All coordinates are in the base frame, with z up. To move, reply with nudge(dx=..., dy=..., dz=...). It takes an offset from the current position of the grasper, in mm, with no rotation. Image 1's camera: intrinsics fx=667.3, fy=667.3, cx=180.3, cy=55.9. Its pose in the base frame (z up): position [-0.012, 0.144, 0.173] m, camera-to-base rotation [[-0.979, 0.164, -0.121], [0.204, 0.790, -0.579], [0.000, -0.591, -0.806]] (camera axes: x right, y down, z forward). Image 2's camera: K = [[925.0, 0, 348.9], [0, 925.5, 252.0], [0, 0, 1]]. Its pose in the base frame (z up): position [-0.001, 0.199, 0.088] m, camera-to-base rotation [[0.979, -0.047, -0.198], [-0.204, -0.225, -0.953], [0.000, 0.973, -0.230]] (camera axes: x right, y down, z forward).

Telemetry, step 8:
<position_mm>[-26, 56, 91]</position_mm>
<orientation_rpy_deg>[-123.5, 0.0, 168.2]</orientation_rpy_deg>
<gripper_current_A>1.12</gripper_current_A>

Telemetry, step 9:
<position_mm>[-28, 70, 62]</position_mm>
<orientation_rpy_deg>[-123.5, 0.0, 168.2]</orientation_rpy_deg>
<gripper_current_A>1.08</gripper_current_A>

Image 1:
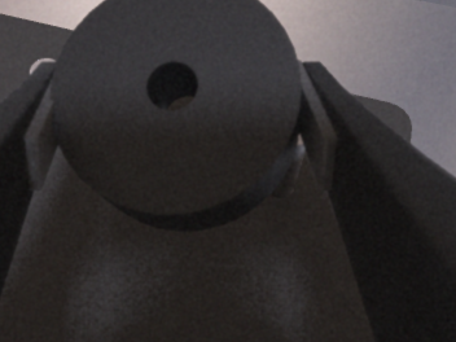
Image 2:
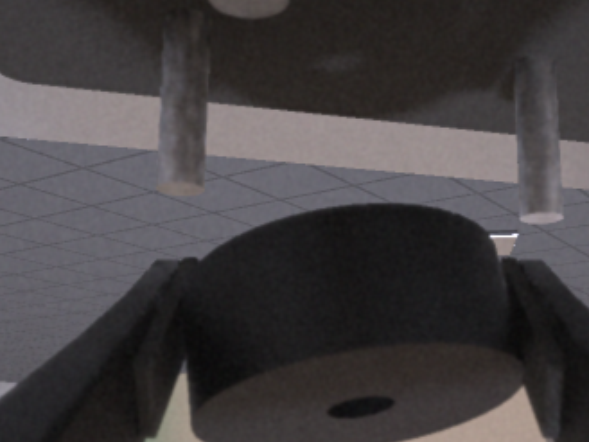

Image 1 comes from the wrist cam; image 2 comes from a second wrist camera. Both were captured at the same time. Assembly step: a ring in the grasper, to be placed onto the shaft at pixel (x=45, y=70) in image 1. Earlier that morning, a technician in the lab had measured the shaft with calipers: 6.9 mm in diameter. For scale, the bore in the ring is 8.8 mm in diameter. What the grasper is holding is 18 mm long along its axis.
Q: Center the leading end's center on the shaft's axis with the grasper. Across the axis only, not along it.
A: nudge(dx=27, dy=-28, dz=0)
